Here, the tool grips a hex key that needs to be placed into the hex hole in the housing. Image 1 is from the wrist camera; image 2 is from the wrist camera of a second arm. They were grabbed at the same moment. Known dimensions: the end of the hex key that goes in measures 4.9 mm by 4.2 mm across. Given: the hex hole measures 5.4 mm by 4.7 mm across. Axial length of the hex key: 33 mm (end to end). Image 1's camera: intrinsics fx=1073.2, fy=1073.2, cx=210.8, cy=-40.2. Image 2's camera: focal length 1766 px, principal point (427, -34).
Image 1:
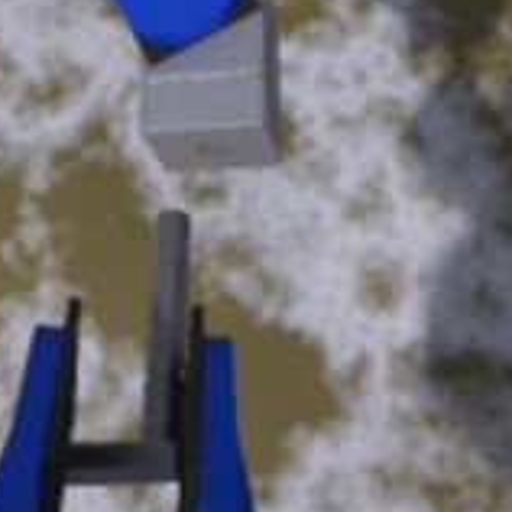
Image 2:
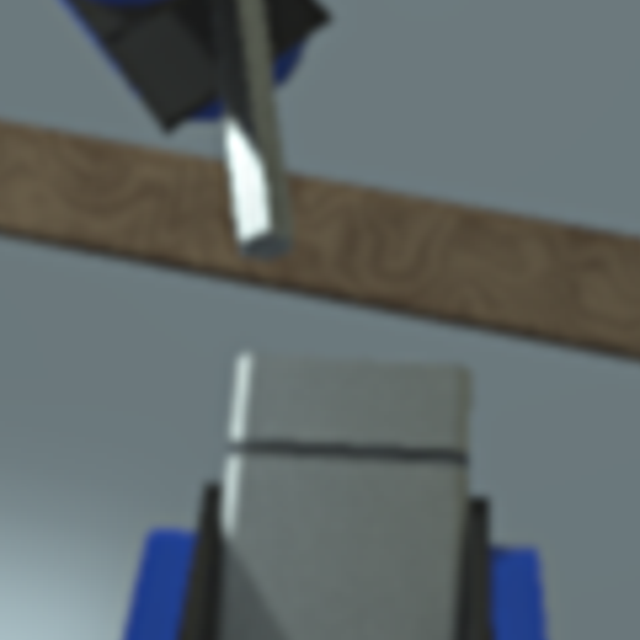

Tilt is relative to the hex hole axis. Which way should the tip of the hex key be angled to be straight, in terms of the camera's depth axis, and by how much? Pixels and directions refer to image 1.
Toward the camera, 11°
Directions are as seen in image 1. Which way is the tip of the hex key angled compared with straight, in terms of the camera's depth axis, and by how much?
Away from the camera, 11°
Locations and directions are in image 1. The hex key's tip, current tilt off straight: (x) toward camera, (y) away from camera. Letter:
y
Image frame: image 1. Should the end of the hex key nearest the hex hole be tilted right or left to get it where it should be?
left
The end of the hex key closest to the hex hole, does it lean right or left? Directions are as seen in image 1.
It leans right.
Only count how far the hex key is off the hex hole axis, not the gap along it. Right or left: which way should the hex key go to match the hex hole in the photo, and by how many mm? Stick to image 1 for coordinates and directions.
Right, 5 mm
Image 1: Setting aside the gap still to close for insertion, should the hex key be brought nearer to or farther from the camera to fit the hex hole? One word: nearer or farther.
farther
